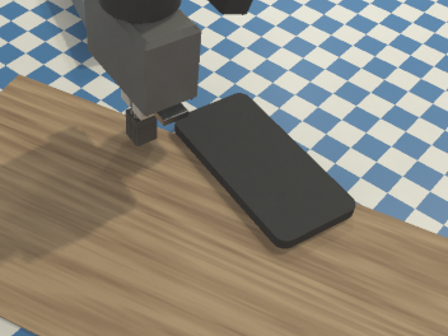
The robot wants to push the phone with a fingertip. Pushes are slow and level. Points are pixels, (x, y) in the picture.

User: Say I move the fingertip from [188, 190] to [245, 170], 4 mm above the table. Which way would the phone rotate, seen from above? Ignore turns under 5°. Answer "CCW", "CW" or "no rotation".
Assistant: no rotation

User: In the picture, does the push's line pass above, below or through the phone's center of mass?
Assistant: Through it

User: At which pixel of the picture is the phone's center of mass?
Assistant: [260, 164]

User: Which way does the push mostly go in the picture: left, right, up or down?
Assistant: right
